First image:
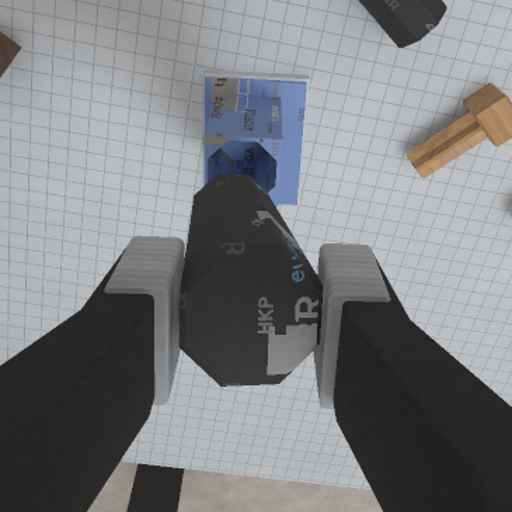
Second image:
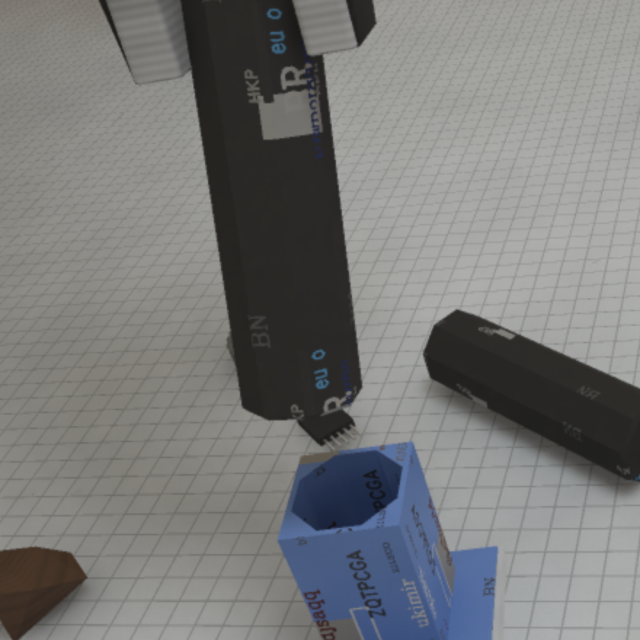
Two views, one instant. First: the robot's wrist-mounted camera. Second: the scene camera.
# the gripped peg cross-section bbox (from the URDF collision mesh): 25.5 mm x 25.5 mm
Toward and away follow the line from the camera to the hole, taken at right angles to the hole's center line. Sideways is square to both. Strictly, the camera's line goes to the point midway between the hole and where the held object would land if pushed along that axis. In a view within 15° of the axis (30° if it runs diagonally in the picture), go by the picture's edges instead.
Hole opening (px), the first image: [242, 172]
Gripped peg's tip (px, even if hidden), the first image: [231, 210]
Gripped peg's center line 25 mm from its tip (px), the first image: [234, 228]
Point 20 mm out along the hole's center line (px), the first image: [239, 198]
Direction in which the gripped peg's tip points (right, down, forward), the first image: [-0.15, -0.08, 0.99]
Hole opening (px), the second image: [347, 488]
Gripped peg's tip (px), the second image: [303, 401]
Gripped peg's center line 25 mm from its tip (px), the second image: [289, 297]
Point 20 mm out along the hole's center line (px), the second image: [323, 427]
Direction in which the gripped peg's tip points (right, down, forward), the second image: [0.06, 0.96, 0.28]
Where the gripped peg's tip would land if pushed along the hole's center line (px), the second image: [338, 490]
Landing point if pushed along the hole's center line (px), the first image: [236, 172]
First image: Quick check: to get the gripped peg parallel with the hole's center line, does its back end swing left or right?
Left
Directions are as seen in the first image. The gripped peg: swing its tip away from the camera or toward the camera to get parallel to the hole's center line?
Toward
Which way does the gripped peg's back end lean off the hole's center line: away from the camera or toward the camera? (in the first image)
Toward
